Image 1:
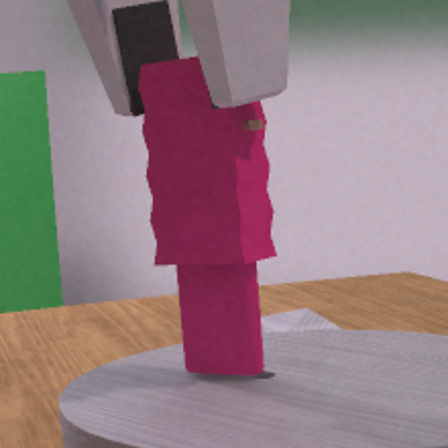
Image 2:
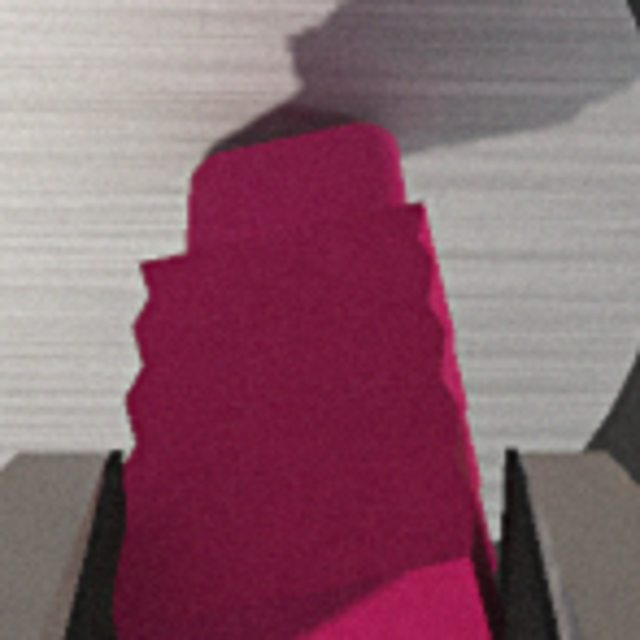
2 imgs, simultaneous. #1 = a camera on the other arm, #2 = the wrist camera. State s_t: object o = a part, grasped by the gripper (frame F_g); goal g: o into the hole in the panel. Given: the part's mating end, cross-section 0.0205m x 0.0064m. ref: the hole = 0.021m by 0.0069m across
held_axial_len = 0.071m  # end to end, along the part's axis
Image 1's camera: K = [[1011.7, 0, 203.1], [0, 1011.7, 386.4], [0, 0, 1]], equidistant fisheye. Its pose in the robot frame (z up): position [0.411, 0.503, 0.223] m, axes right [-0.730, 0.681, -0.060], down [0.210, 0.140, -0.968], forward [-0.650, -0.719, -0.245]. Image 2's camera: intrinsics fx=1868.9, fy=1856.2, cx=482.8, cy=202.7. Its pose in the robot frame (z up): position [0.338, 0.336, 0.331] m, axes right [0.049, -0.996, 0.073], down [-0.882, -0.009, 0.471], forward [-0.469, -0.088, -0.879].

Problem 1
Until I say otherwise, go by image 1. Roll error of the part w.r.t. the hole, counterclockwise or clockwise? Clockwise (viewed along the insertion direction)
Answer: Counterclockwise

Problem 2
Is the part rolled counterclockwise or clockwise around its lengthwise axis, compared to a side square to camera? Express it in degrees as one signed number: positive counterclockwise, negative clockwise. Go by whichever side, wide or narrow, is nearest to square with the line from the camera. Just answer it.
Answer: -33

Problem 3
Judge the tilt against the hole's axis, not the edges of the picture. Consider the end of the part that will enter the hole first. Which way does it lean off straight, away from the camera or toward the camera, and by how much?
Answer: Toward the camera, 2°

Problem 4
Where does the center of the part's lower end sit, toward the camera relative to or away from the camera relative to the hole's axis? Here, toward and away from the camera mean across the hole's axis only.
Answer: Toward

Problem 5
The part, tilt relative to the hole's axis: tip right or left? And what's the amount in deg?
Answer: Right, 1 degree

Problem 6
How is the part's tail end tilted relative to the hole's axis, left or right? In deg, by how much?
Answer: Left, 1 degree

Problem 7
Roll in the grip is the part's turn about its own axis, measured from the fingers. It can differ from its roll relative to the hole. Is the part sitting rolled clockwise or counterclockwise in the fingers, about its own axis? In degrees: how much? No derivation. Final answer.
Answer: Counterclockwise, 13 degrees

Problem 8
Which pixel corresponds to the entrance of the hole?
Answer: (239, 371)

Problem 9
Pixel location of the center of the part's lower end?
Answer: (224, 371)

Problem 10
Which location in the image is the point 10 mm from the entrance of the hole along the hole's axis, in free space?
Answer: (237, 329)

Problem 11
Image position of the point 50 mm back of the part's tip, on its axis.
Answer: (206, 153)

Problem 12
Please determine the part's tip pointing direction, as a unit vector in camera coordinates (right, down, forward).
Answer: [0.08, 0.97, 0.22]

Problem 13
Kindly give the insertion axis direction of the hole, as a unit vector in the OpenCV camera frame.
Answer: [0.06, 0.97, 0.24]

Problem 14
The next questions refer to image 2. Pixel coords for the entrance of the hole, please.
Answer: (295, 205)

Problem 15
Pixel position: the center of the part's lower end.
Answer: (294, 165)

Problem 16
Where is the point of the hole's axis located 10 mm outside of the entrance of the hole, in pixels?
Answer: (294, 255)

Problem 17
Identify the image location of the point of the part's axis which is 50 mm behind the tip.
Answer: (308, 472)

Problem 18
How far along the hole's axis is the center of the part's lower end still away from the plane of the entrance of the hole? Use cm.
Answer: 0.11 cm

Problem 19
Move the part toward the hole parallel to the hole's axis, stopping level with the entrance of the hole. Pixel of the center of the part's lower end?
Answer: (294, 160)

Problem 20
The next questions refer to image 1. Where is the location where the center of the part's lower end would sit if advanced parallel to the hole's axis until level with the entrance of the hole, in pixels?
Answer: (224, 375)

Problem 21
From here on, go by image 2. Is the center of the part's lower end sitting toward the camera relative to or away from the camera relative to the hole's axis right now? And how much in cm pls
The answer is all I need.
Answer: Toward, 0.50 cm

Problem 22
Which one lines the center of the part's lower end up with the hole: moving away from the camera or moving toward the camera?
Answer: Away
